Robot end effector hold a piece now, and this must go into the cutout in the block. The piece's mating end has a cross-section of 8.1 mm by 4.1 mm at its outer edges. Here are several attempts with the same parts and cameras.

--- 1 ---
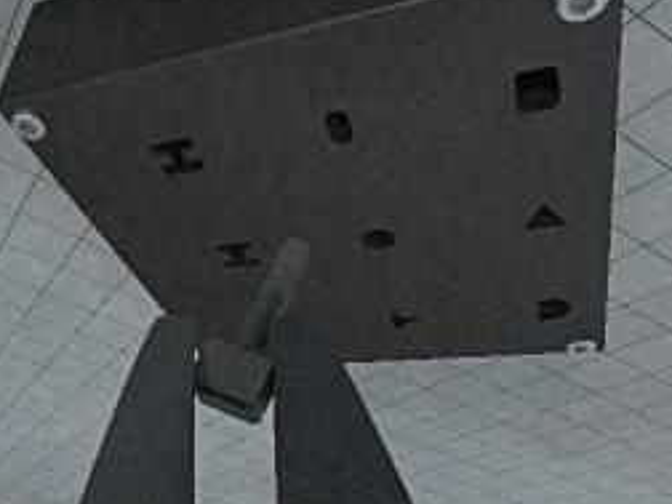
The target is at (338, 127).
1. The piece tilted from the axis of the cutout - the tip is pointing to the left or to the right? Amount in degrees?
Right, 17.2°
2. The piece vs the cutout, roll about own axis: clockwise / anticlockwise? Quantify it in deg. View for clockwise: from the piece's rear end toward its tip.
Clockwise, 16.7°
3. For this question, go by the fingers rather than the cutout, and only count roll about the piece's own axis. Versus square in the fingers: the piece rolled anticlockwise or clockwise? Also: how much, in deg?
Anticlockwise, 10.9°
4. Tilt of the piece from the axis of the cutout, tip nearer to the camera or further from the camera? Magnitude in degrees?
Nearer, 11.4°
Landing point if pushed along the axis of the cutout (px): (312, 133)

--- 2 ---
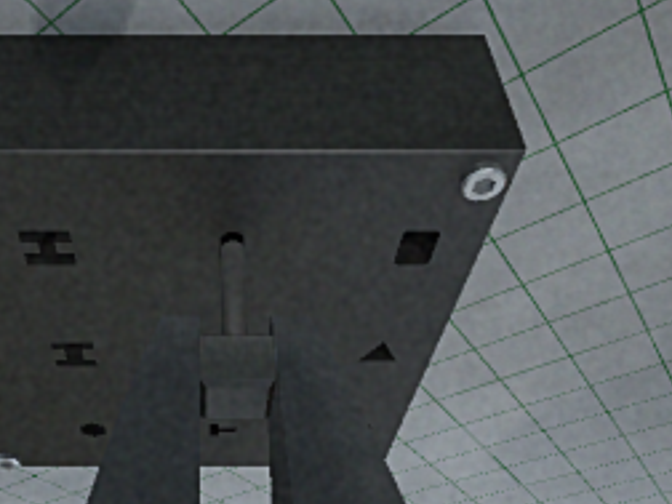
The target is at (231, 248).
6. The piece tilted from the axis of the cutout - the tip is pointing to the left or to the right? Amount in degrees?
0.0°
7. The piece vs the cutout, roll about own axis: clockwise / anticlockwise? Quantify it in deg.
0.0°
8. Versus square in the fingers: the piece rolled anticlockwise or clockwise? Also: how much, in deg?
0.0°
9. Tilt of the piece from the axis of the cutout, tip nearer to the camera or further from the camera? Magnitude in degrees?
0.0°
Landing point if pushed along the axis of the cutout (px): (231, 248)

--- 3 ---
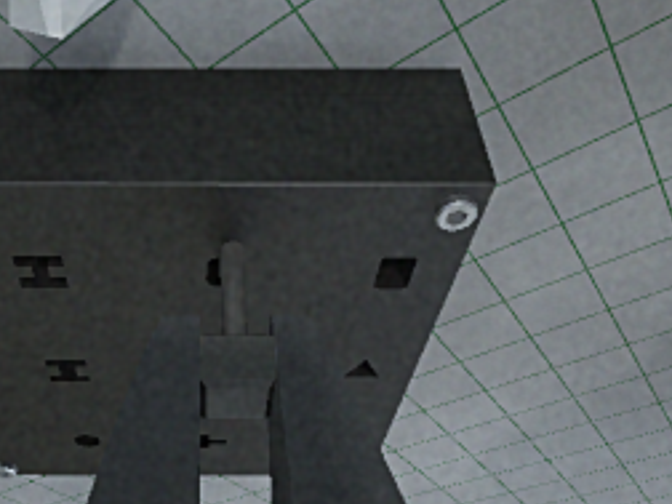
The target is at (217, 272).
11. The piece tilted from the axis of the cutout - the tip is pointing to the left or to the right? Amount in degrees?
Left, 0.2°
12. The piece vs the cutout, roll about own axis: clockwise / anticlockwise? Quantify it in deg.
0.0°
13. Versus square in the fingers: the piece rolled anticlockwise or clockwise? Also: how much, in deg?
0.0°
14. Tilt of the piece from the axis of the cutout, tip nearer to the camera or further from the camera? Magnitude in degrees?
Further, 0.2°
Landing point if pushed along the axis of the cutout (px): (231, 247)

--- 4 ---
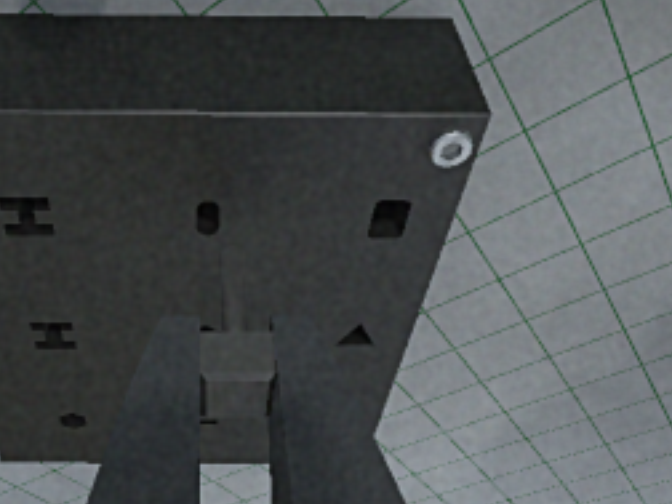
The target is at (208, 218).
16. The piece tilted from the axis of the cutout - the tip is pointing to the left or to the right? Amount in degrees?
0.0°
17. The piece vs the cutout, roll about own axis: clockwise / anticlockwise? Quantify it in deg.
Anticlockwise, 0.6°
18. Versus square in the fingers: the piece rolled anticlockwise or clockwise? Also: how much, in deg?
0.0°
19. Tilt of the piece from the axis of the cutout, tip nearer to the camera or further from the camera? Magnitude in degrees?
Further, 1.1°
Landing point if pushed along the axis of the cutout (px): (230, 231)

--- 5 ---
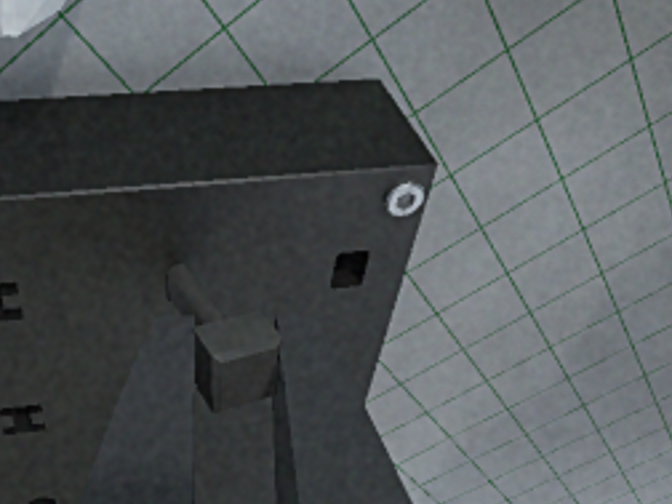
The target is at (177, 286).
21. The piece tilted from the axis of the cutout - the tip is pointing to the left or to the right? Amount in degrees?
Left, 13.8°
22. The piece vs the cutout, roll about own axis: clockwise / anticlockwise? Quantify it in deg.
Anticlockwise, 0.3°
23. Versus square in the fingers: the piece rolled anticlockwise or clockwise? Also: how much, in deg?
Anticlockwise, 1.7°
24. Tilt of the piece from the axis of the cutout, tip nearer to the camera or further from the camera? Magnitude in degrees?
Further, 8.6°
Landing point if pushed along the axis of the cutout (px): (177, 279)

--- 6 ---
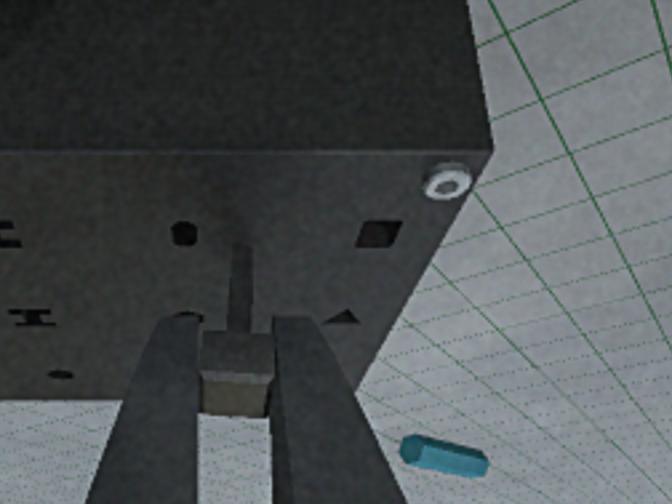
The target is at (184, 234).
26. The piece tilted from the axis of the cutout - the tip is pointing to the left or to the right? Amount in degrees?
Right, 4.0°
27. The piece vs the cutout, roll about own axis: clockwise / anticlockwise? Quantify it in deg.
0.0°
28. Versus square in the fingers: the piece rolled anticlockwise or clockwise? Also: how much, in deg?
Clockwise, 0.6°
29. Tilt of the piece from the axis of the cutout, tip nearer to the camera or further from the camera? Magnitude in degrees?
Further, 16.1°
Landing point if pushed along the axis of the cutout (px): (242, 255)

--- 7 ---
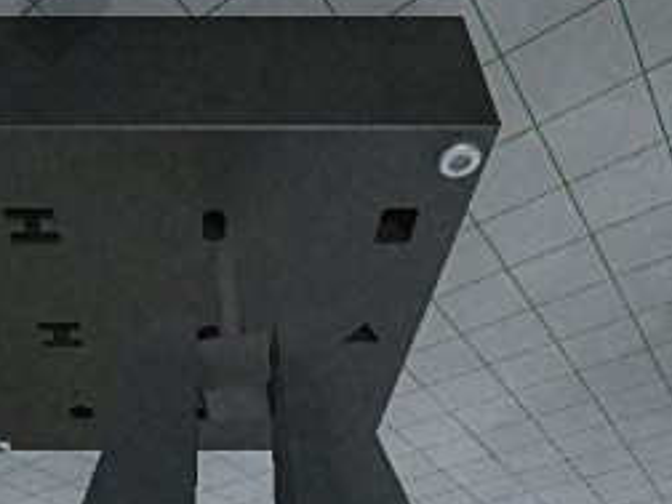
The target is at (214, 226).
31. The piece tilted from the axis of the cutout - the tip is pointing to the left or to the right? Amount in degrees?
Left, 2.3°
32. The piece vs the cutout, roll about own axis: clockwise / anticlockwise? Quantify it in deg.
Anticlockwise, 8.4°
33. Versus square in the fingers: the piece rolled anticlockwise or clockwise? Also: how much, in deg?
Anticlockwise, 8.4°
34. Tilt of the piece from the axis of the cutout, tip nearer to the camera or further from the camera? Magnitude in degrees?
Nearer, 1.0°
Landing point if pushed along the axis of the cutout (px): (225, 228)

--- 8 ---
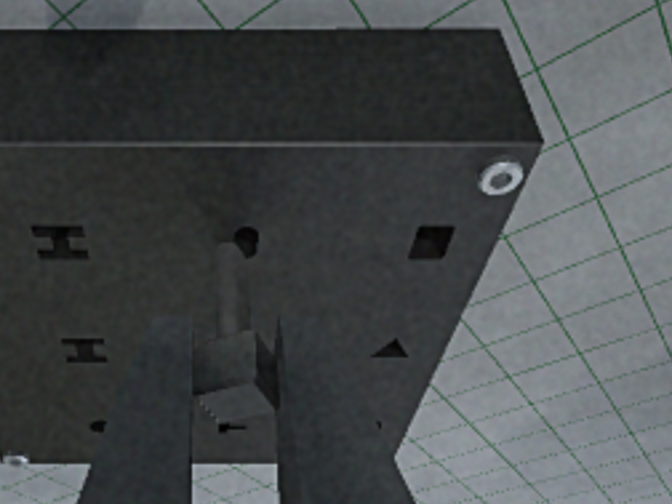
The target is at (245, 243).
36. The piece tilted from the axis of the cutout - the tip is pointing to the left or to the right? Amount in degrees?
0.0°
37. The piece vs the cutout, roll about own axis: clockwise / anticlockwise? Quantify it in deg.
Anticlockwise, 25.2°
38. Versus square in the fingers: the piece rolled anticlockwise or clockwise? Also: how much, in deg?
Anticlockwise, 25.2°
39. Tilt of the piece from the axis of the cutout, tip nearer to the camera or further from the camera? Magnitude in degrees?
0.0°
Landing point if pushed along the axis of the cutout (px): (231, 246)
